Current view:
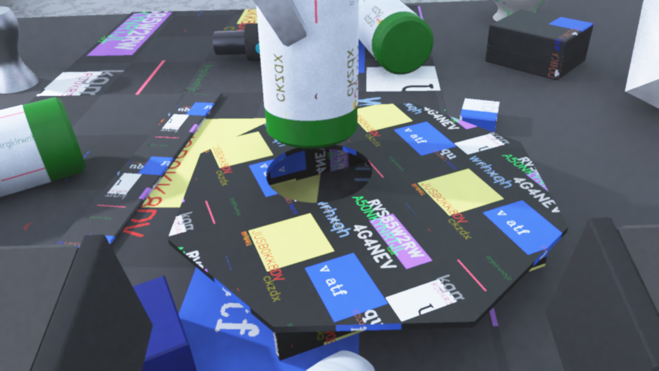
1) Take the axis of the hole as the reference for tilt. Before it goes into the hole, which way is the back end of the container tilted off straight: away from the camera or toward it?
The back end is tilted 5.2° away from the camera.
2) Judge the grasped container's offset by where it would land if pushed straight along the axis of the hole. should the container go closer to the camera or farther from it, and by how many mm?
closer to the camera, 10.8 mm
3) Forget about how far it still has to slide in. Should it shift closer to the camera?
Yes
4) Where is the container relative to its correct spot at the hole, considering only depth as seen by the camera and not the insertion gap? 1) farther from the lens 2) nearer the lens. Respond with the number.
1
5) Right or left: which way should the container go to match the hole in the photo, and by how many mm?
Right, 1.6 mm
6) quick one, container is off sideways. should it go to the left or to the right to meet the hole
to the right
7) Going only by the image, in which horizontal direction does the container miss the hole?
Leftward
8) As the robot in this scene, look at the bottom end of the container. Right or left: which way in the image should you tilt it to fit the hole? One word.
right
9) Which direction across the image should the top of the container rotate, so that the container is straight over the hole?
Left
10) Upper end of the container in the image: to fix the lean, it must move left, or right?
left
